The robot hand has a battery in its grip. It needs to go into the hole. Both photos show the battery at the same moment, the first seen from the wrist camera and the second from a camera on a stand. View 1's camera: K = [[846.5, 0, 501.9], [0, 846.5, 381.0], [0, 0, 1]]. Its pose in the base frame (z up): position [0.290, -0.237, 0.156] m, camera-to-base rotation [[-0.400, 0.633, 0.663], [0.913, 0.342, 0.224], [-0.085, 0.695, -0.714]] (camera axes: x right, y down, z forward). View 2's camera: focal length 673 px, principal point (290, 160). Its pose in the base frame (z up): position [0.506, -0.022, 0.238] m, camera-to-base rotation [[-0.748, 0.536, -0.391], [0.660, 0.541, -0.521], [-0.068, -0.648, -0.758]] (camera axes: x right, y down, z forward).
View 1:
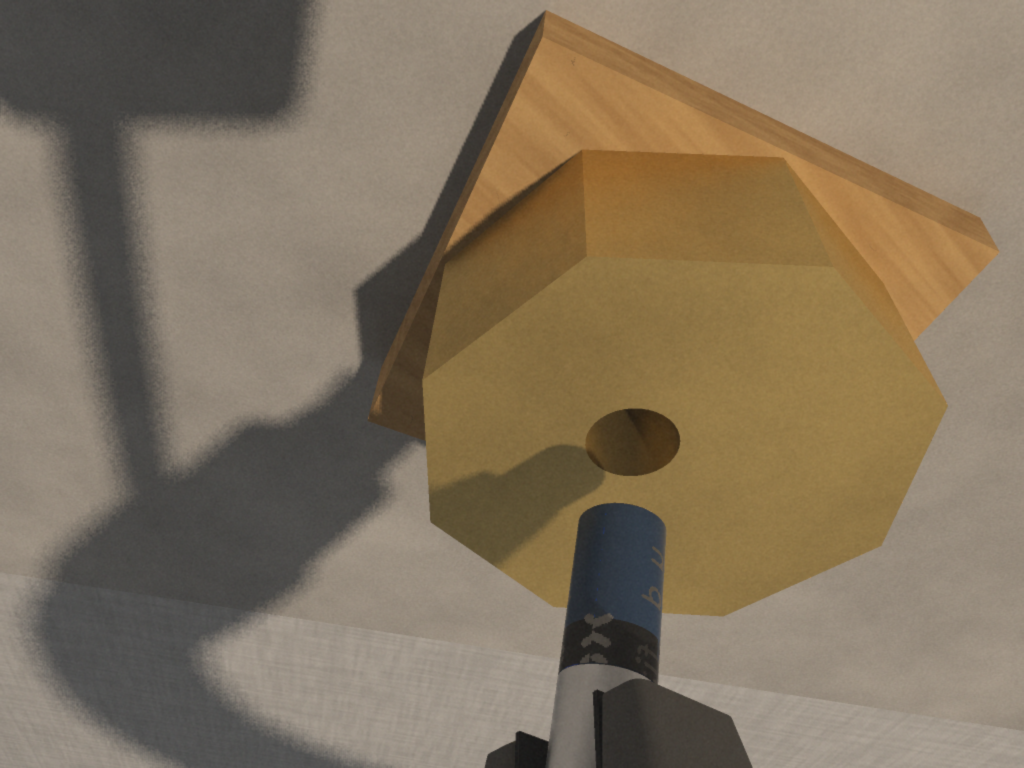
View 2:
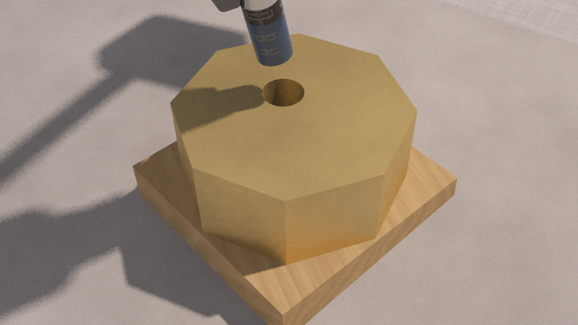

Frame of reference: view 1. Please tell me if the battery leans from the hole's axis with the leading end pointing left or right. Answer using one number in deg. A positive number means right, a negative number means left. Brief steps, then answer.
Leading end at (622, 525)
20 mm back along its center line: (611, 640)
If it were straight, that would be at (629, 631)
The difference has a component of 19.5 px left
At about 6.85 px/mm, that's 19.5 / 6.85 = 2.8 mm
Its rear end leans asin(2.8 / 20) = 8° that way, so its leading end points right
So: 8

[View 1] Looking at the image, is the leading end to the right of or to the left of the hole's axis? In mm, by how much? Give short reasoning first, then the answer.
Leading end at (622, 525), hole at (632, 443)
Gap along the axis ≈ 18.7 mm
Pushed straight in, it lands at (616, 445)
Its miss has a component of 16.2 px left
Scale that way ≈ 5.6 px/mm
Offset = 16.2 / 5.6 = 2.9 mm
So: left, 2.9 mm

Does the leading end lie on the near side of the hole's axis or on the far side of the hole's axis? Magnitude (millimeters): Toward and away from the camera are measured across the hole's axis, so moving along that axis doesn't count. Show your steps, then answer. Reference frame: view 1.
View 1: leading end at (622, 525), hole at (632, 443)
View 2: leading end at (274, 53), hole at (283, 92)
Let g be the gap along the axis, d the offset away from view 1's camera, and s the offset to the right in view 1
s ≈ -2.9 mm
In view 1 it looks 13.3 mm out along the axis: 0.7 g + 0.72 d + 0.01 s = 13.3
In view 2 it looks 14.6 mm out along the axis: 0.76 g - 0.62 d - 0.19 s = 14.6
Solving: g = 18.7 mm, d = 0.3 mm
So: far side, 0.3 mm

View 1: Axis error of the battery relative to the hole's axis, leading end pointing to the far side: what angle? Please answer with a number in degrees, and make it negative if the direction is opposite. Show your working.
If it were straight, the battery would be seen about 50° from end-on
It's seen about 58° from end-on
Its rear end leans 58 - 50 = 8° to the far side, so its leading end points to the near side
So: -8

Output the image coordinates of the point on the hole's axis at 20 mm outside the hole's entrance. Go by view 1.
(640, 529)

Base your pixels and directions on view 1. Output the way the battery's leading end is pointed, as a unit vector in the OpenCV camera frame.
[0.17, -0.74, 0.65]

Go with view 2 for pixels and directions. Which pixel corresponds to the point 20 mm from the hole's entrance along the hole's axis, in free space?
(282, 51)

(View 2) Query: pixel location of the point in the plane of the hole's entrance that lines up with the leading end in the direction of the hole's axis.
(276, 91)

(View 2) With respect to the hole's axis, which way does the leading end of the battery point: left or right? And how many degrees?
right, 10 deg

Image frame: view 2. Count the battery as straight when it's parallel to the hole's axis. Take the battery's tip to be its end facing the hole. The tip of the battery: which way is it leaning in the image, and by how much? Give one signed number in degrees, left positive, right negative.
-10°

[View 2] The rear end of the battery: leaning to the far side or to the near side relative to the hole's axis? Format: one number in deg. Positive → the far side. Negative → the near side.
-5
